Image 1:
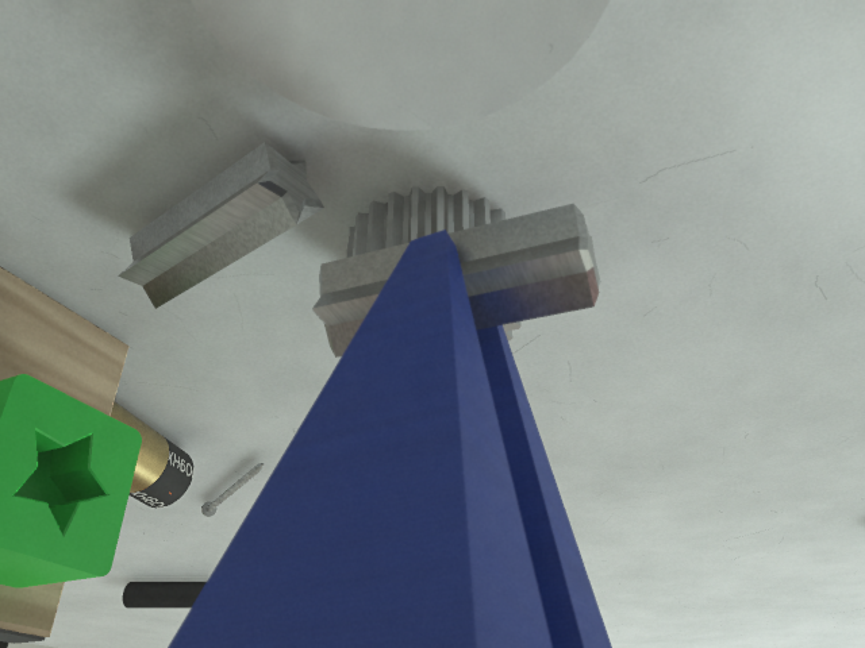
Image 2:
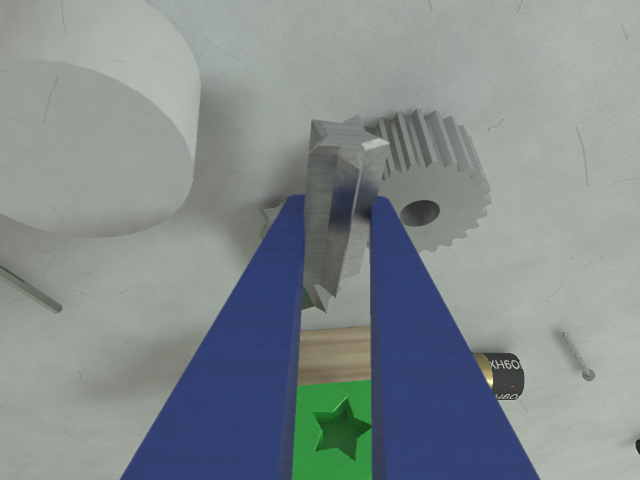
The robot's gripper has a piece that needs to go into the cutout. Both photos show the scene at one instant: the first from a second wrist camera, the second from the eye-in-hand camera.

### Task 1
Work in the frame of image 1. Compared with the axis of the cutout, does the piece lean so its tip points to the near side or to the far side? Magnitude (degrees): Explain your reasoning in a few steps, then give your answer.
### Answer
If it were straight, the piece would be seen about 61° from end-on
It's seen about 65° from end-on
Its tail end leans 65 - 61 = 4° to the far side, so its tip points to the near side
=> 4 deg to the near side
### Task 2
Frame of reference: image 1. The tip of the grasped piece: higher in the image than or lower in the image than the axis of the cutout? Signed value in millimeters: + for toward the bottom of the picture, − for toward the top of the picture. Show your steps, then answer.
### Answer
Tip at (329, 312), cutout at (64, 476)
Gap along the axis ≈ 60.1 mm
Pushed straight in, it lands at (78, 382)
Its miss has a component of 88.3 px toward the top of the picture
Scale that way ≈ 5.06 px/mm
Offset = 88.3 / 5.06 = 17.5 mm
=> -17.5
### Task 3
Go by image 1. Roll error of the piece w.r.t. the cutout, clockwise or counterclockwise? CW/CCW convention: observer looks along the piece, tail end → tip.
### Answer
Clockwise
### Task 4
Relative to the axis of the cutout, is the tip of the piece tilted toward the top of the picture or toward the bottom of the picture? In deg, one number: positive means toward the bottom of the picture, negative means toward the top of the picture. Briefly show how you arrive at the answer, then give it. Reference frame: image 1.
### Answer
Tip at (329, 312)
30 mm back along its center line: (496, 276)
If it were straight, that would be at (491, 267)
The difference has a component of 9.0 px toward the bottom of the picture
At about 6.28 px/mm, that's 9.0 / 6.28 = 1.4 mm
Its tail end leans asin(1.4 / 30) = 3° that way, so its tip points toward the top of the picture
=> -3
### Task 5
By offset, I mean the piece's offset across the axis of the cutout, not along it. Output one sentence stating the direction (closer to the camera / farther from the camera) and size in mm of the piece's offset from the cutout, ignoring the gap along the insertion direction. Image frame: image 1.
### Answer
The piece is 8.2 mm farther from the camera.
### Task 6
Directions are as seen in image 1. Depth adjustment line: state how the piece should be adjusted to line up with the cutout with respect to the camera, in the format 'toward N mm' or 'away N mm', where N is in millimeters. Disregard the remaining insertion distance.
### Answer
toward 8.2 mm
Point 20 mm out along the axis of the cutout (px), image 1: (143, 460)
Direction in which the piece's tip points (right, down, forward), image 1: [-0.93, 0.19, 0.30]
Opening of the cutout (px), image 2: (340, 428)
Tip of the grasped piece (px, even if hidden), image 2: (325, 272)
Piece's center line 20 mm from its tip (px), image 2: (333, 221)
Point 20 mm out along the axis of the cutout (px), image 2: (341, 404)
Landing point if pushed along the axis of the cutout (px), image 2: (325, 373)
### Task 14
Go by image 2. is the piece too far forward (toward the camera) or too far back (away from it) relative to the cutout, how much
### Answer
too far back, 18.5 mm
